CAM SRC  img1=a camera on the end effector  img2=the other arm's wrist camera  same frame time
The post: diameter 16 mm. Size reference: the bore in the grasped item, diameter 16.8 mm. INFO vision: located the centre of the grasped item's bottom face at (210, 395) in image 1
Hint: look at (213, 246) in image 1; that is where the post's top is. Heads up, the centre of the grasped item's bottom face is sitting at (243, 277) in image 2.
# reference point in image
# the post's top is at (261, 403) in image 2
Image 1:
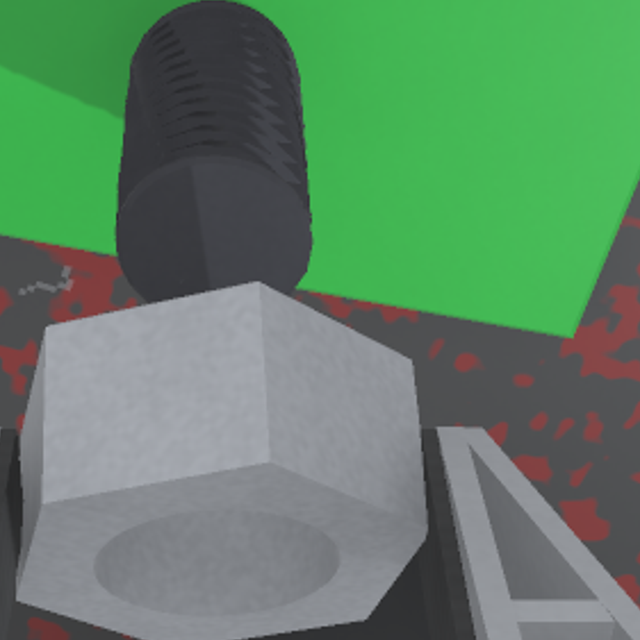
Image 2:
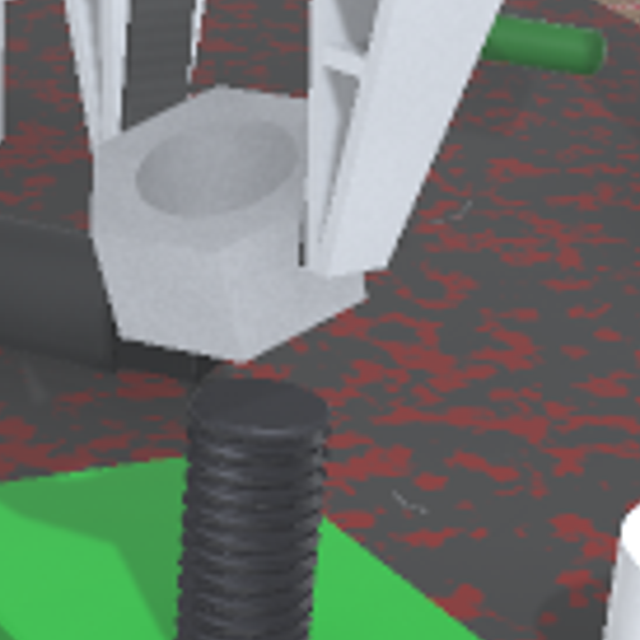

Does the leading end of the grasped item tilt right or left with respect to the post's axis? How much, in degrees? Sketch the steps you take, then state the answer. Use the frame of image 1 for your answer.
Leading end at (210, 395)
10 mm back along its center line: (215, 519)
If it were straight, that would be at (209, 483)
The difference has a component of 5.7 px right
At about 14.7 px/mm, that's 5.7 / 14.7 = 0.4 mm
Its back end leans asin(0.4 / 10) = 2° that way, so its leading end points left
=> left, 2 deg

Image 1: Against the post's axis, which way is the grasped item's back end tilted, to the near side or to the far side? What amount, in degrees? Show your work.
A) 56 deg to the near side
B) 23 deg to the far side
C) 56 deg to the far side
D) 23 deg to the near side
If it were straight, the grasped item would be seen about 36° from end-on
It's seen about 59° from end-on
Its back end leans 59 - 36 = 23° to the far side, so its leading end points to the near side
=> B

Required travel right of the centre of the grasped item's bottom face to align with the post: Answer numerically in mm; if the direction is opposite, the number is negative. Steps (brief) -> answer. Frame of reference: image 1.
Leading end at (210, 395), post at (213, 246)
Gap along the axis ≈ 14.7 mm
Pushed straight on, it lands at (210, 286)
Its miss has a component of 2.6 px left
Scale that way ≈ 12.71 px/mm
Offset = 2.6 / 12.71 = 0.2 mm
=> +0.2

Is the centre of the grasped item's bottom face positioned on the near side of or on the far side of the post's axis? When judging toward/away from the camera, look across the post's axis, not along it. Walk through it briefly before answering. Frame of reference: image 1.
Image 1: leading end at (210, 395), post at (213, 246)
Image 2: leading end at (243, 277), post at (261, 403)
Let g be the gap along the axis, d the offset away from image 1's camera, and s the offset to the right in image 1
s ≈ -0.2 mm
In image 1 it looks 10.8 mm out along the axis: 0.51 g + 0.86 d = 10.8
In image 2 it looks 12.7 mm out along the axis: 0.93 g - 0.25 d - 0.27 s = 12.7
Solving: g = 14.6 mm, d = 3.9 mm
=> far side
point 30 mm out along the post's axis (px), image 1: (212, 491)
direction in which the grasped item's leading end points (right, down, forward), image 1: [-0.04, -0.86, 0.51]
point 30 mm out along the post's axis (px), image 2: (283, 126)
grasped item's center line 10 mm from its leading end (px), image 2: (223, 196)
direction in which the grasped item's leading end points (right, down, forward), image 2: [0.18, 0.65, 0.74]
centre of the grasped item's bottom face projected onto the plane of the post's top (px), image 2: (233, 409)

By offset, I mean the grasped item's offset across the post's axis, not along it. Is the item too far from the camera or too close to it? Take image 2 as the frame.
Too close to the camera, by 2.4 mm.

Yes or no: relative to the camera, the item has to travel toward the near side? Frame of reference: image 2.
No

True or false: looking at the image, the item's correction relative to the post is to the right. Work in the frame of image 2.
True
